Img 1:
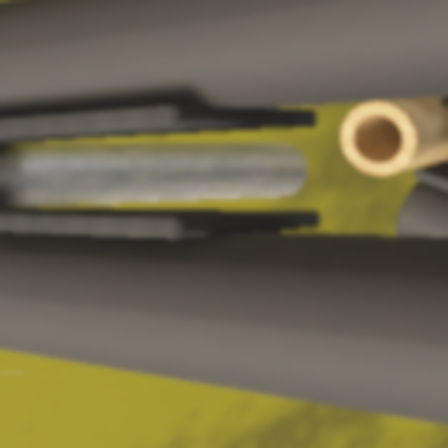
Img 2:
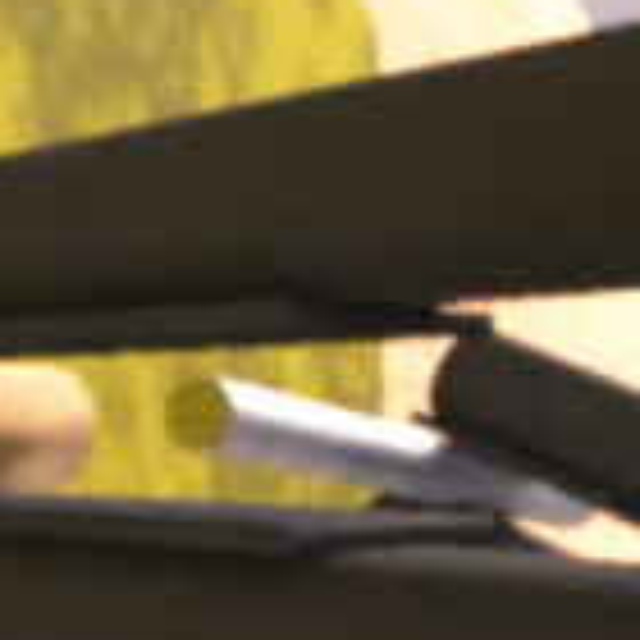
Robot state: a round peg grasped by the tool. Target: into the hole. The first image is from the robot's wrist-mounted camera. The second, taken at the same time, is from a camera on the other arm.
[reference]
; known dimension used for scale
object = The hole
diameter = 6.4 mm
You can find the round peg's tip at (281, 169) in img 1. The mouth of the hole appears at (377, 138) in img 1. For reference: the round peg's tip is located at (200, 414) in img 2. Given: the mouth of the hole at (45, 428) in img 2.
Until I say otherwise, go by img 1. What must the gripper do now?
Swing the round peg's tail end 7° toward the bottom of the picture, pivoting on its tip. Shift the round peg 1 mm toward the top of the picture and 1 mm toward the viewer. Then guide it straight in.
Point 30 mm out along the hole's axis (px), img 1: (230, 172)
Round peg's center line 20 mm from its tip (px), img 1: (169, 171)
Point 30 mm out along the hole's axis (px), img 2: (281, 433)
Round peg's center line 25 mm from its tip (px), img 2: (352, 450)
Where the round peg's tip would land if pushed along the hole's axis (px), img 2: (42, 409)
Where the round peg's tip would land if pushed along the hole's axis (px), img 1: (371, 148)

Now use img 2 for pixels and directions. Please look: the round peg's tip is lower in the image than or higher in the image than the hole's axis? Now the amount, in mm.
Higher, 1 mm

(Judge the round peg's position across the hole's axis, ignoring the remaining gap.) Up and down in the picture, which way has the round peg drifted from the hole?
Up
